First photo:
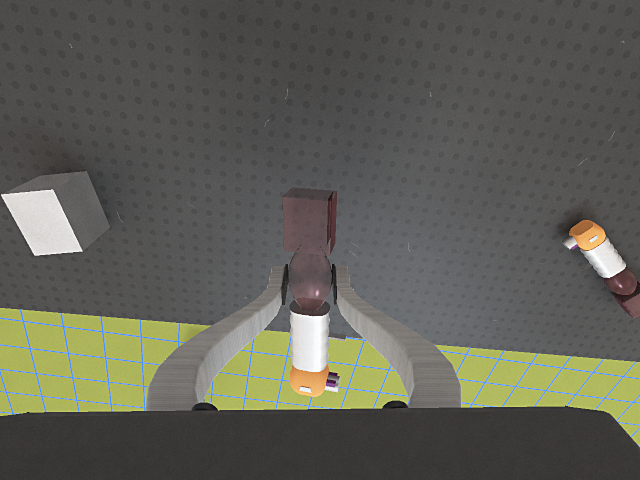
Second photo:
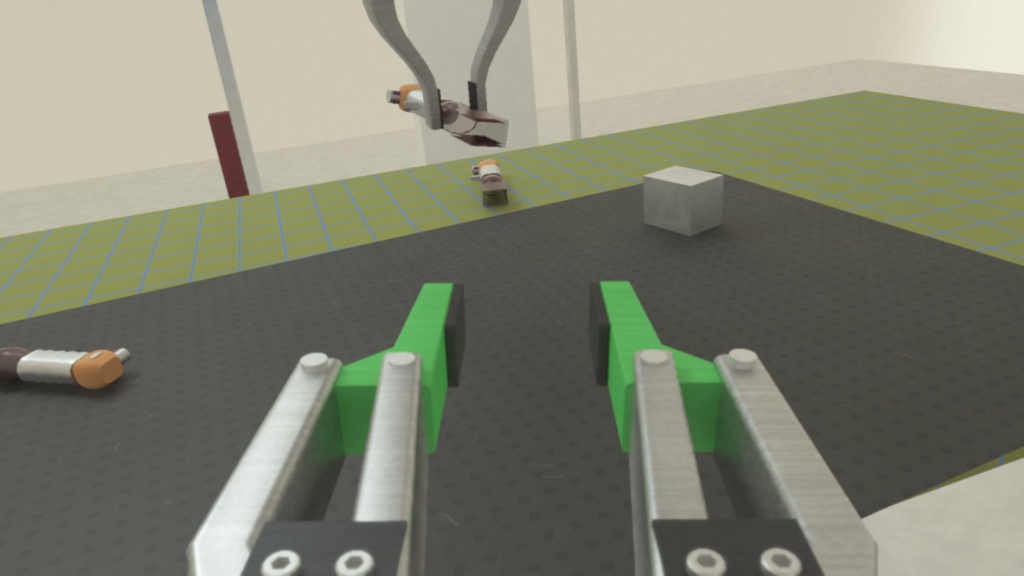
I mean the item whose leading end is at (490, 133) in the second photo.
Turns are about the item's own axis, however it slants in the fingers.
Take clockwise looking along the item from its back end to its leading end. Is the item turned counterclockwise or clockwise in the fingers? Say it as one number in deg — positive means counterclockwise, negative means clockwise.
13
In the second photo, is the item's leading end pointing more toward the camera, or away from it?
Toward
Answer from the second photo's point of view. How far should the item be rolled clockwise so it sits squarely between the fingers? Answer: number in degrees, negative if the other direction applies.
-13
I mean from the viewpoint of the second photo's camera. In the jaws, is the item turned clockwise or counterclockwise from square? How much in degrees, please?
Clockwise, 13 degrees
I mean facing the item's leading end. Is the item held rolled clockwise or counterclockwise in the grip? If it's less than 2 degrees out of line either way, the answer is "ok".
Clockwise
